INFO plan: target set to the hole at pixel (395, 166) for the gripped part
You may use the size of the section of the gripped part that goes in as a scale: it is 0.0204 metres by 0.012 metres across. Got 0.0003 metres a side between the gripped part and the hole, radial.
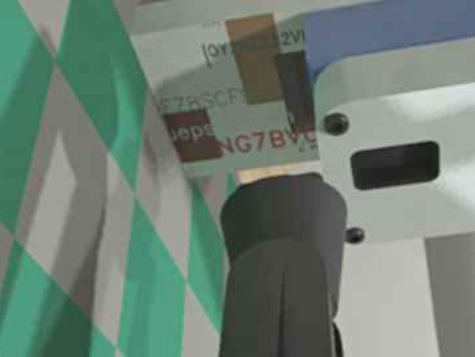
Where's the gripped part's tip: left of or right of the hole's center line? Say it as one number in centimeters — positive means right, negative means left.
-2.82
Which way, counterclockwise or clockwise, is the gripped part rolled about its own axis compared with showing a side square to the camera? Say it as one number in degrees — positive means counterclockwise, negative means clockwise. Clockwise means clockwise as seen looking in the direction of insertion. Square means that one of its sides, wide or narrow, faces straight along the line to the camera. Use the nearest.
8
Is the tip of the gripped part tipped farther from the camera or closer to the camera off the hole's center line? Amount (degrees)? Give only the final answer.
0°
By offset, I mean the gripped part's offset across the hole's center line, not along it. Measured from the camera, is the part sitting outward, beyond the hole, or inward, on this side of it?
Inward
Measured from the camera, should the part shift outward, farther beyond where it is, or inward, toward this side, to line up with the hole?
Outward
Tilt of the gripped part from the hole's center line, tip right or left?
Left
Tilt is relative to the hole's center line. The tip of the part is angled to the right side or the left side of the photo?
It is angled to the left side.
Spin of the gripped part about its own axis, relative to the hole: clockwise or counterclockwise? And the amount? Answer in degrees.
0°
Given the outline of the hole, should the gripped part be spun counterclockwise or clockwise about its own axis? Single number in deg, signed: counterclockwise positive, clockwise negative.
0
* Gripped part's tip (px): (282, 194)
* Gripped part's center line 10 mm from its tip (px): (284, 226)
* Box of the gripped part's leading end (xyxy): [236, 170, 326, 217]
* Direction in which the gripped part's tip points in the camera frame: [-0.06, -0.78, 0.63]
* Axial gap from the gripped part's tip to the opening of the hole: 1.74 cm
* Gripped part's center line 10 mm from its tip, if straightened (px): (282, 226)
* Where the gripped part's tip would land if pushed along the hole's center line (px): (282, 145)
